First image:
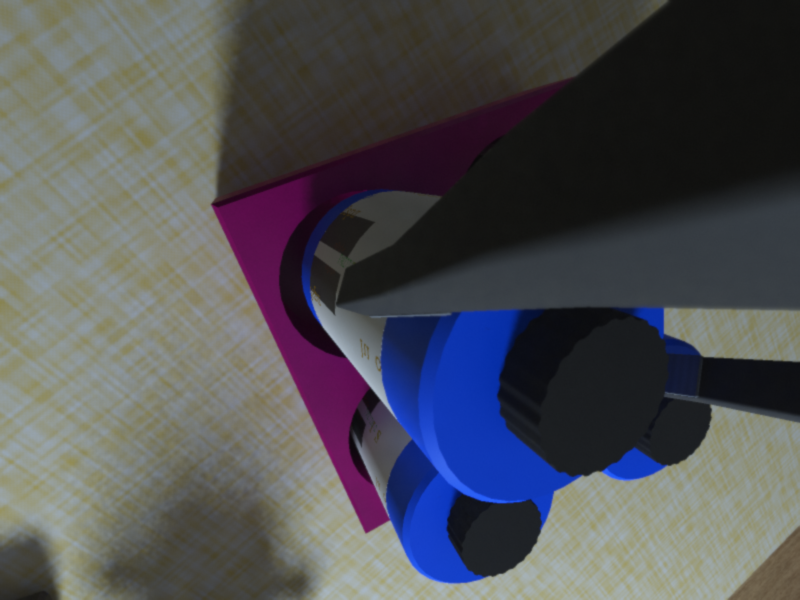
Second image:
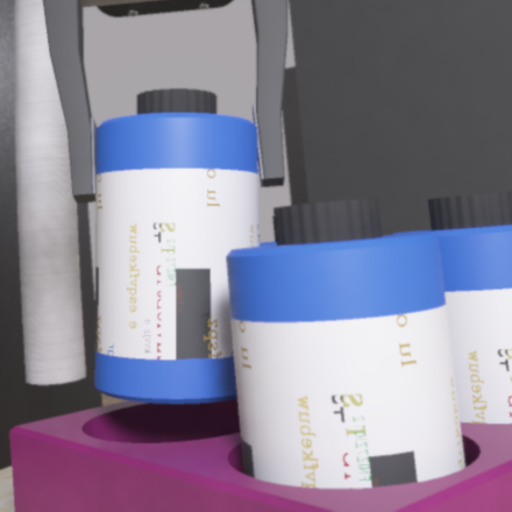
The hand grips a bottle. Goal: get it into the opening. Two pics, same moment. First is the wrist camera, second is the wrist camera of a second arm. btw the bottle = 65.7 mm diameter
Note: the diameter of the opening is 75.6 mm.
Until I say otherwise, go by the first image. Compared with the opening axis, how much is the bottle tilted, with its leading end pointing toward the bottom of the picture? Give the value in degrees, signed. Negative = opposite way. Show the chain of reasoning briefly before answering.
Leading end at (379, 269)
50 mm back along its center line: (436, 302)
If it were straight, that would be at (426, 300)
The difference has a component of 3.5 px toward the bottom of the picture
At about 3.03 px/mm, that's 3.5 / 3.03 = 1.2 mm
Its back end leans asin(1.2 / 50) = 1° that way, so its leading end points toward the top of the picture
Answer: -1
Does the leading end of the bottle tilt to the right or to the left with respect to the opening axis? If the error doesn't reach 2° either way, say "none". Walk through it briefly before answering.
Leading end at (379, 269)
50 mm back along its center line: (436, 302)
If it were straight, that would be at (426, 300)
The difference has a component of 10.7 px to the right
At about 2.9 px/mm, that's 10.7 / 2.9 = 3.7 mm
Its back end leans asin(3.7 / 50) = 4° that way, so its leading end points to the left
Answer: Left
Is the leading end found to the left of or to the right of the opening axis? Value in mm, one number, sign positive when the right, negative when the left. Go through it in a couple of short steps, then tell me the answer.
Leading end at (379, 269), opening at (367, 278)
Gap along the axis ≈ 10.1 mm
Pushed straight in, it lands at (372, 265)
Its miss has a component of 5.3 px to the right
Scale that way ≈ 2.2 px/mm
Offset = 5.3 / 2.2 = 2.4 mm
Answer: 2.4
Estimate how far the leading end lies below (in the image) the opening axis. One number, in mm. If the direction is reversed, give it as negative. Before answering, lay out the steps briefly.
Leading end at (379, 269), opening at (367, 278)
Gap along the axis ≈ 10.1 mm
Pushed straight in, it lands at (372, 265)
Its miss has a component of 13.0 px toward the top of the picture
Scale that way ≈ 2.23 px/mm
Offset = 13.0 / 2.23 = 5.8 mm
Answer: -5.8
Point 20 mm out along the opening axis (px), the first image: (381, 289)
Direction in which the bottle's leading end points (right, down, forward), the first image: [-0.41, -0.27, 0.87]
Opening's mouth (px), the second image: (179, 418)
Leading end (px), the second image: (178, 388)
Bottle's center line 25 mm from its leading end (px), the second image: (177, 324)
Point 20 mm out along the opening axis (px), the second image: (175, 365)
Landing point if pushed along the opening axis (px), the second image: (180, 414)
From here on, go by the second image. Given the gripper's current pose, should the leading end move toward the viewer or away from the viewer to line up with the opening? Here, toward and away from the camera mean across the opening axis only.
Toward
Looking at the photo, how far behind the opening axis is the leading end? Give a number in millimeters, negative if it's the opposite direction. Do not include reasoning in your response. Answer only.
6.3
